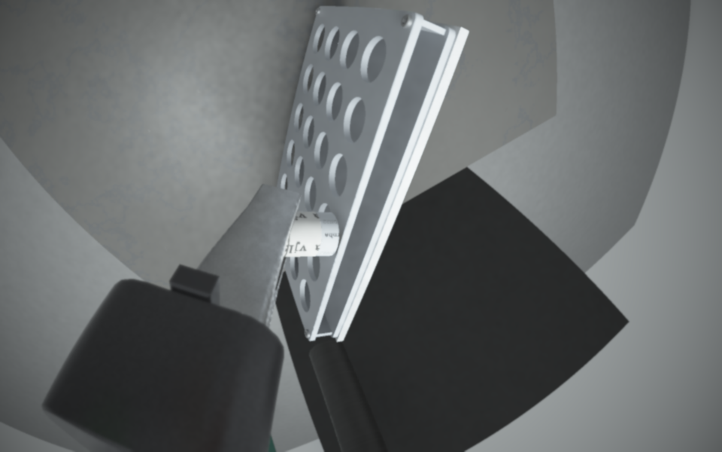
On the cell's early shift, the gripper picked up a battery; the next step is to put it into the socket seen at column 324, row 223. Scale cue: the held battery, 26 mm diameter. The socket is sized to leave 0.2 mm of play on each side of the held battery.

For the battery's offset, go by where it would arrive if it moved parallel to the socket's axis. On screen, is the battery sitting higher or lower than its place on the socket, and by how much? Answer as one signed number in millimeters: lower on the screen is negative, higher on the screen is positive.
-6.6 mm
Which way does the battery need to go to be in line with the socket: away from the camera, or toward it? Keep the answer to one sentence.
It needs to go away from the camera.
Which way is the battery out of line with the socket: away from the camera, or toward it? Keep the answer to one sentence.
It is out of line toward the camera.
